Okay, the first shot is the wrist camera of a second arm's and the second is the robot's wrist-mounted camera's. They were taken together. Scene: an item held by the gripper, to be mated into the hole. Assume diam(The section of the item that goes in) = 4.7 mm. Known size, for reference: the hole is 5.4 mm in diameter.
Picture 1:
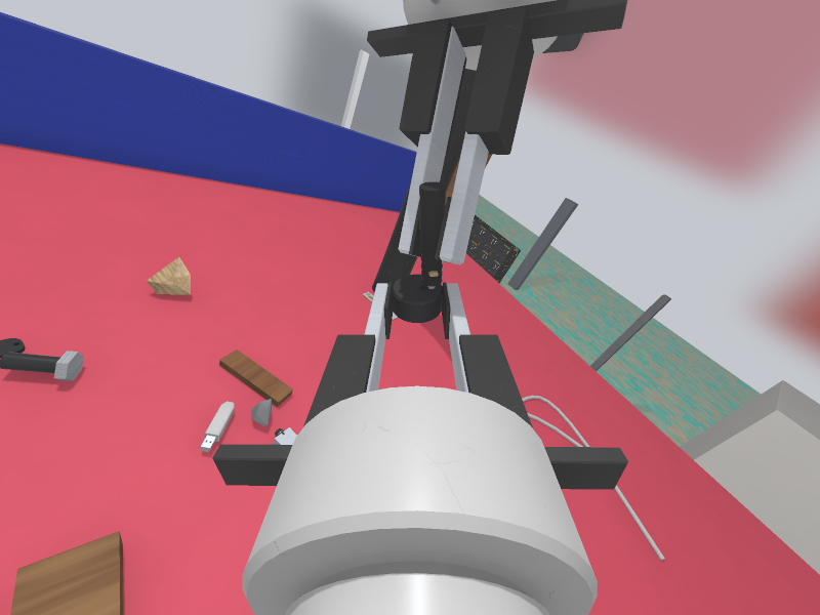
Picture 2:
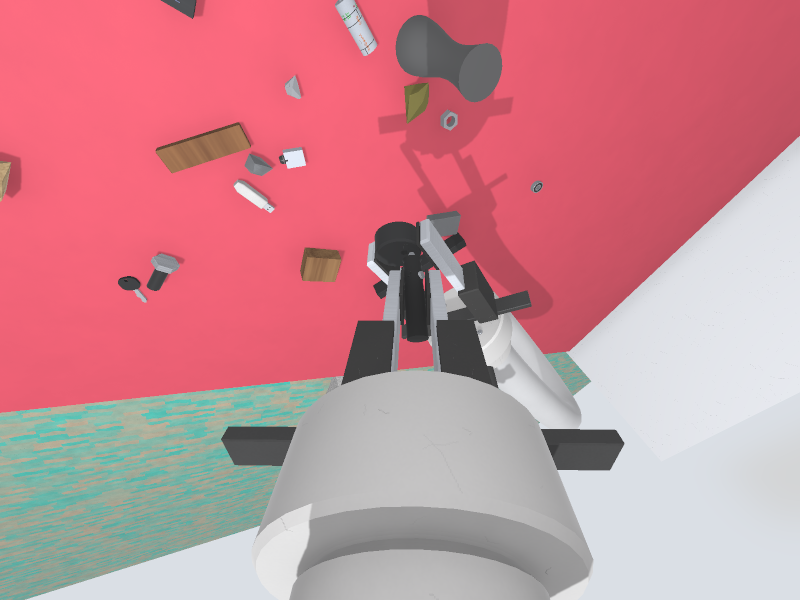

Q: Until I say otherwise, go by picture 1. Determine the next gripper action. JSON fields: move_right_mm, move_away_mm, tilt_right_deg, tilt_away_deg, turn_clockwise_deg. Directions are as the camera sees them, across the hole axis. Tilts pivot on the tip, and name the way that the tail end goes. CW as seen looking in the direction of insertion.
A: {"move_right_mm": -4.6, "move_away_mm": 1.8, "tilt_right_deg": 2, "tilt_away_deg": 0, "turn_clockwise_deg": 0}
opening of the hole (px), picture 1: [424, 287]
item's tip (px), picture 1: [431, 287]
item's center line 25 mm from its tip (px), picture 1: [431, 252]
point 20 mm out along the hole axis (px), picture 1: [425, 260]
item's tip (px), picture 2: [411, 253]
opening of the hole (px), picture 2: [404, 252]
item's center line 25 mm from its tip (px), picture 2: [413, 284]
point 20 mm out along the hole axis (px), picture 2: [406, 276]
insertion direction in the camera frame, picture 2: [-0.08, -0.89, 0.45]
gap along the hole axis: 1.6 mm
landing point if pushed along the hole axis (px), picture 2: [411, 251]
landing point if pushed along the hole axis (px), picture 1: [431, 289]
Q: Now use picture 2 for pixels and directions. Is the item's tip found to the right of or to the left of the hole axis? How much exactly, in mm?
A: 5.0 mm right
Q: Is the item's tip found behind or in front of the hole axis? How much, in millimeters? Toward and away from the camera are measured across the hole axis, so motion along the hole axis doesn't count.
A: 0.1 mm in front
